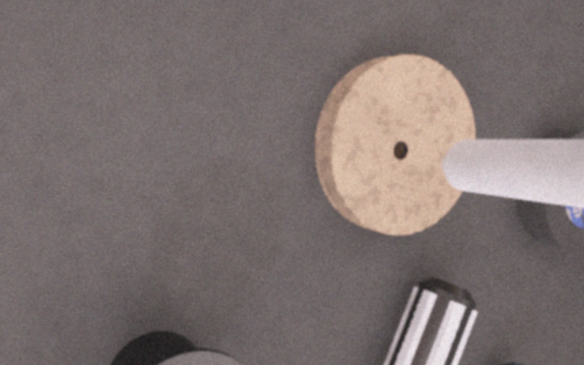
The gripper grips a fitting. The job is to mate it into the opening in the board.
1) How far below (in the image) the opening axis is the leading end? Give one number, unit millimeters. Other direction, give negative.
2.5
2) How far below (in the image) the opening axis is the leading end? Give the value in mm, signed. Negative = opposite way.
2.5
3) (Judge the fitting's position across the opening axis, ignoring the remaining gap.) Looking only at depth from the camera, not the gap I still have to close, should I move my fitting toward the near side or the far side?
Toward the near side.
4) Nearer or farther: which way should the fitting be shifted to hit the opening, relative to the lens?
Nearer
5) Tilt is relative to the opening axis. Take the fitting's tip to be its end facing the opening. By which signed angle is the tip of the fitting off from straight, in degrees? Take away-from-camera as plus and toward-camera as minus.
+10°
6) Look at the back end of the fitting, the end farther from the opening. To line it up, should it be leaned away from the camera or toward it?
Away
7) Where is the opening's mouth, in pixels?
(400,150)
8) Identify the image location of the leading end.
(449,163)
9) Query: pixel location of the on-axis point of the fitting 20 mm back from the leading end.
(505,168)
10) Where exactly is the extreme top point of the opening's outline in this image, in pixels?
(401,140)
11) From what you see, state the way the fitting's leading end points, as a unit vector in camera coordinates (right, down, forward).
[-0.20, -0.06, 0.98]
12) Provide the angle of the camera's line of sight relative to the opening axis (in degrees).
42
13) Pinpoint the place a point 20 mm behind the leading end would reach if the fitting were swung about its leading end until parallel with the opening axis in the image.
(516,170)
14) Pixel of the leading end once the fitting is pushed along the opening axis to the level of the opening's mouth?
(408,159)
